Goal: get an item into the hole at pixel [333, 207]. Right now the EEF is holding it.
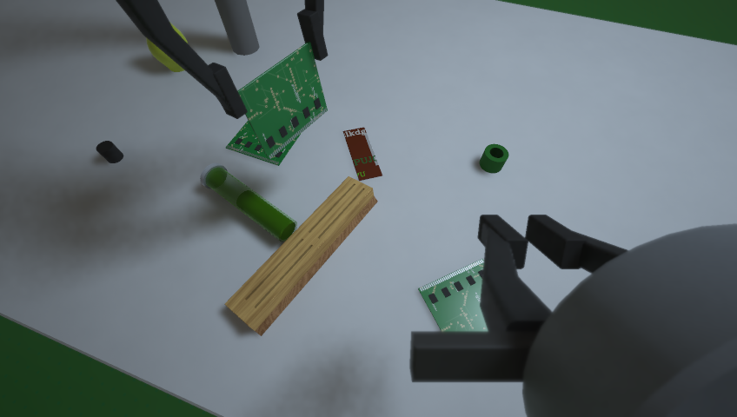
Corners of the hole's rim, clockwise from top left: x=353, y=184, x=355, y=184, x=310, y=232, x=308, y=231
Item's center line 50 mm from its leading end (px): x=281, y=83
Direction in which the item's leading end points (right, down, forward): [0.11, 0.58, 0.81]
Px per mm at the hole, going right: 1.0
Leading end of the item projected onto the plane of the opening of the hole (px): x=321, y=194

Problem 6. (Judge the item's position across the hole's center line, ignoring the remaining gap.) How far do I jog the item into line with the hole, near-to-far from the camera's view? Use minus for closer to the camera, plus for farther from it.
-22 mm

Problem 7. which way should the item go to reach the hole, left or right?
right

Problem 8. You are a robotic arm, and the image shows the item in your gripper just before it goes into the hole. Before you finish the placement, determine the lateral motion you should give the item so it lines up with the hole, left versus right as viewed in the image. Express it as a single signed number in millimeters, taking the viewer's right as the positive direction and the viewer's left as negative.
+7 mm

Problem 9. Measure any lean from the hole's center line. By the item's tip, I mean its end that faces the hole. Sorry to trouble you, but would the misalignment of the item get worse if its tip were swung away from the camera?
Yes
